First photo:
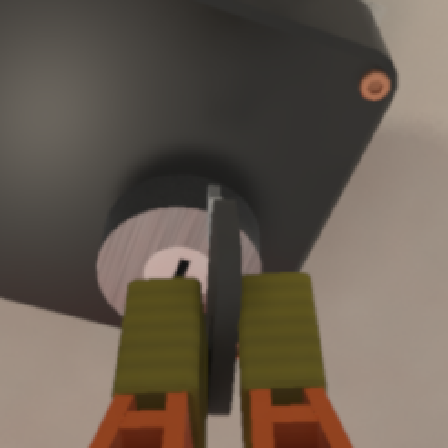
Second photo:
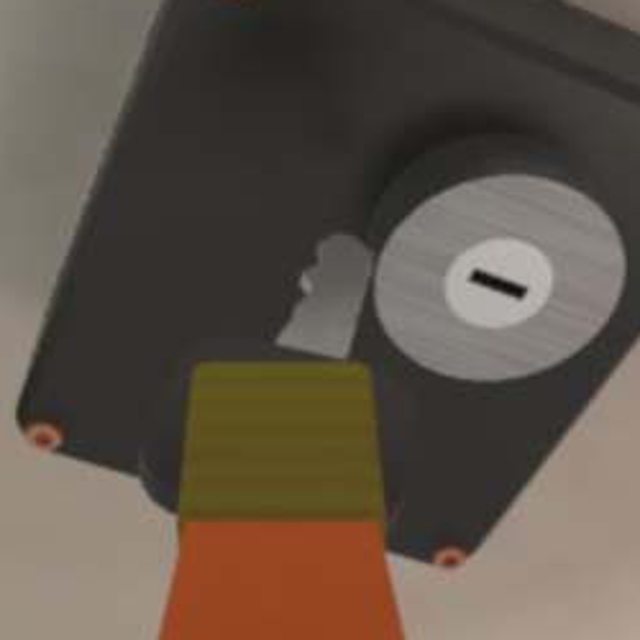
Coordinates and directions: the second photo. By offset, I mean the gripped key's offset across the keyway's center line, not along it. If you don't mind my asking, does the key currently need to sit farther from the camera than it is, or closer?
farther

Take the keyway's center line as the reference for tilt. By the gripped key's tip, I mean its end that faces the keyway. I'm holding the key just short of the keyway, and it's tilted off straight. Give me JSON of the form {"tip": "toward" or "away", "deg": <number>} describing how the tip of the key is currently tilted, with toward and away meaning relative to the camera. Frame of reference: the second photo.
{"tip": "away", "deg": 5}

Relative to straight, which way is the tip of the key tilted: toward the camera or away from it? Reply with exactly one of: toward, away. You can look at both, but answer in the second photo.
away

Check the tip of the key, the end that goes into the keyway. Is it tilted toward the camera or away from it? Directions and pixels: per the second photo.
Away from it

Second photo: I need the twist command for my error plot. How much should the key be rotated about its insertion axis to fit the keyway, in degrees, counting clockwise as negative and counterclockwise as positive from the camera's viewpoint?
-16°

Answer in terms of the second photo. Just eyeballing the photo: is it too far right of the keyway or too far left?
It's too far left.

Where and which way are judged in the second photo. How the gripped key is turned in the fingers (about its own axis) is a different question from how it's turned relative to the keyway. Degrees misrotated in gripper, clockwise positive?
+7°

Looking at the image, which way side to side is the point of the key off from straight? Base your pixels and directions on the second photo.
Right
